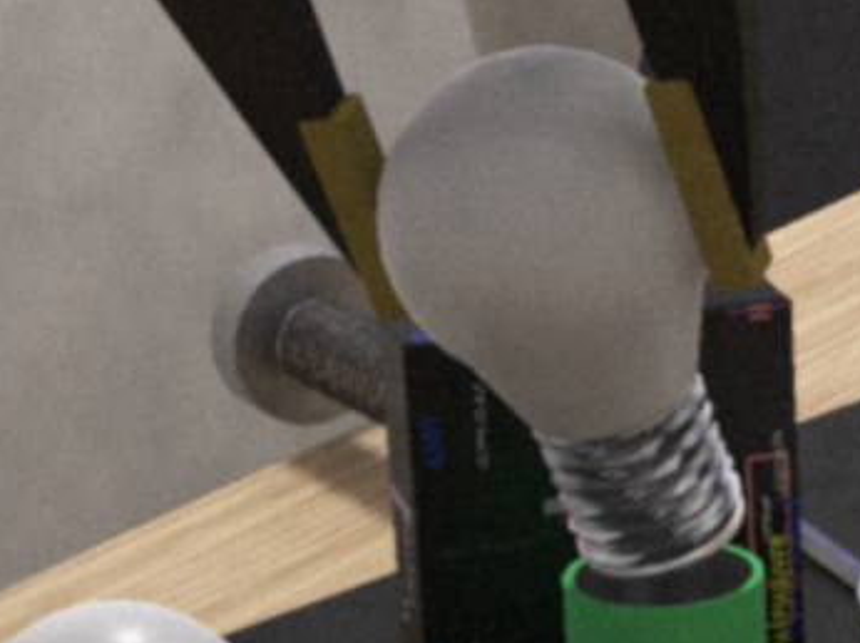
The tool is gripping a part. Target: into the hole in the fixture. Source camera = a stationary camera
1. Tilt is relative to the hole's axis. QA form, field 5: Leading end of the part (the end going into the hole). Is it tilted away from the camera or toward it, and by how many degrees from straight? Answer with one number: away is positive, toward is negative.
12°

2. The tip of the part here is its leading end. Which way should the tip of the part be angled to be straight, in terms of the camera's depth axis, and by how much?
Toward the camera, 12°

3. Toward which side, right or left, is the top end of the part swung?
left

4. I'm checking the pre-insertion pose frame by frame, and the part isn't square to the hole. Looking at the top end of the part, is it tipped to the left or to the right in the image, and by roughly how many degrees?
To the left, about 15°

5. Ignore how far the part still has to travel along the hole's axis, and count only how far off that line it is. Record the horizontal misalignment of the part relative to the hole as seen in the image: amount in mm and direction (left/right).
0.6 mm right

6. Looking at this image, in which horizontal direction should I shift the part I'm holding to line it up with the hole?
To the left.

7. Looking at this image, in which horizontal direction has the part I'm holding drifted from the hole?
To the right.
